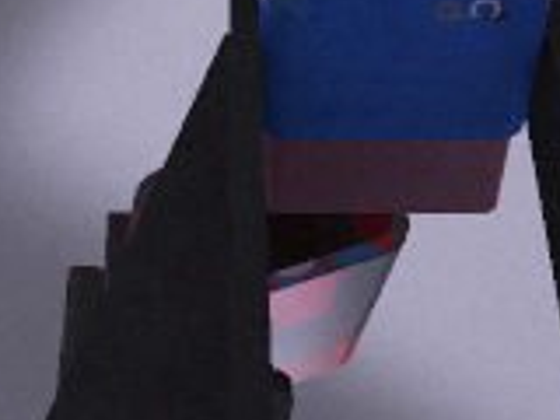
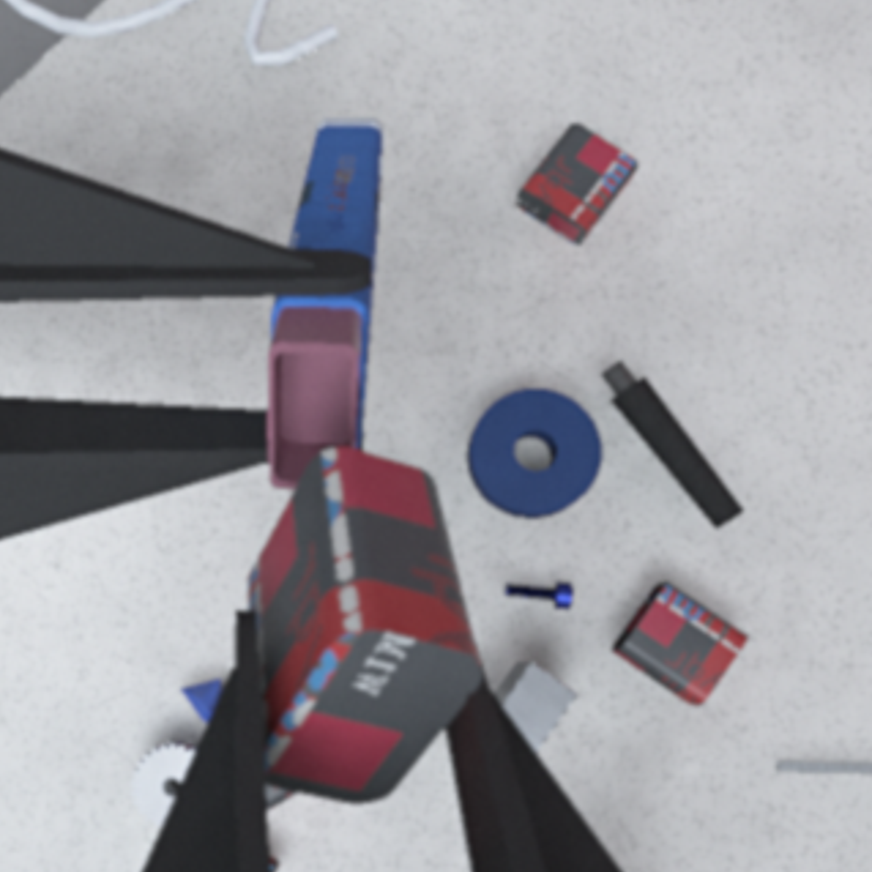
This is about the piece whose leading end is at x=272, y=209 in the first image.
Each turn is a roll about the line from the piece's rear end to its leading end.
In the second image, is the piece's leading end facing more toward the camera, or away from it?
away
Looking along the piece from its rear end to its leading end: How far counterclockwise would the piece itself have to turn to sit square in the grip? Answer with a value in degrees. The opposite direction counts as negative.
20.1
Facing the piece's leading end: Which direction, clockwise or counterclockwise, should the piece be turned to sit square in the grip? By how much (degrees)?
clockwise, 20.1°
